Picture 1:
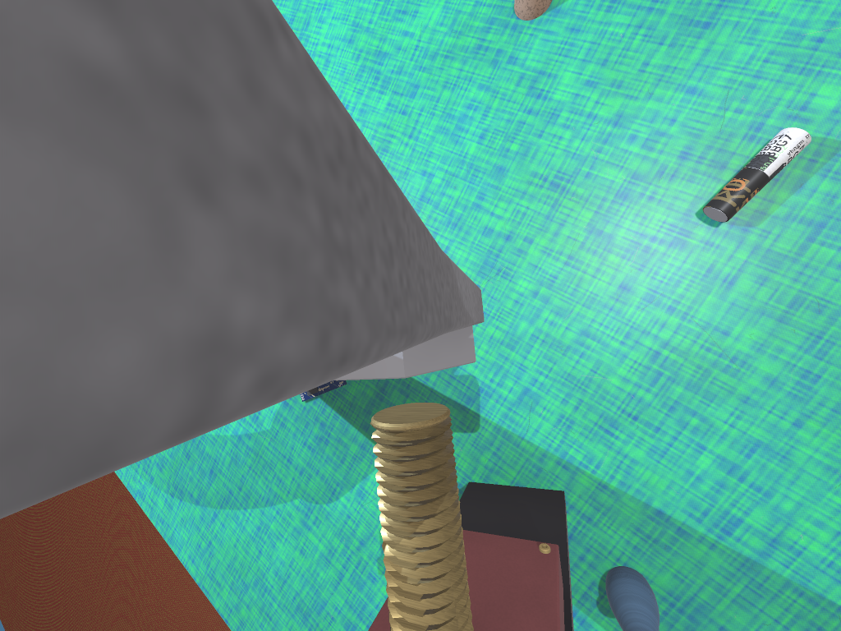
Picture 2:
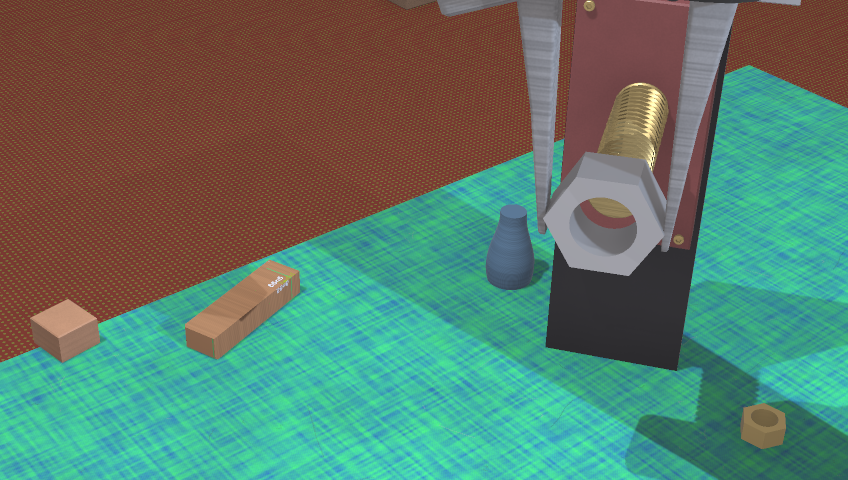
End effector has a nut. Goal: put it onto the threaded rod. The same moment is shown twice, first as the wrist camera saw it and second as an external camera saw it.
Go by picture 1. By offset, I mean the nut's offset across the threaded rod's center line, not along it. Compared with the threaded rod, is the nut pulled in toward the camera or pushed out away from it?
Pulled in
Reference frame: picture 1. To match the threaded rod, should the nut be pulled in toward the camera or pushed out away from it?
Pushed out
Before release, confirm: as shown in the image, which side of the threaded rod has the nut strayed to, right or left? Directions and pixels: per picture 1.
Left
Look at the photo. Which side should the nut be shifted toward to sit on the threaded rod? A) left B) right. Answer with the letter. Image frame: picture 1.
B
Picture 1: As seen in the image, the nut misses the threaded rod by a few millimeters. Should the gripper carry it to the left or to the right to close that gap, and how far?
To the right, 2 mm
